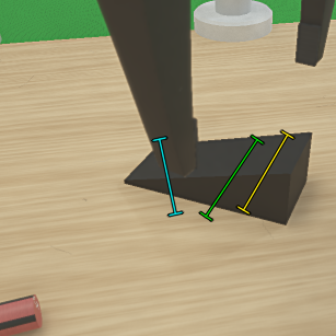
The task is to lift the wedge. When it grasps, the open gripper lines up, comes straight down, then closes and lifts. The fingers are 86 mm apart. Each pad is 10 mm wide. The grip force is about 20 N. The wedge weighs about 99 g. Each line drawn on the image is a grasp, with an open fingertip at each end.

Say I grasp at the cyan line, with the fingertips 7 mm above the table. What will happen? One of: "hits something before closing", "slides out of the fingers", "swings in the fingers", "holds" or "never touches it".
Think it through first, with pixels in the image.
Open fingertips: [159, 139] and [175, 213]
Way in: clear.
The fingers overlap it by 9 mm from their tips.
They meet a corner or a slope.
That's too steep for friction to hold.
Answer: slides out of the fingers
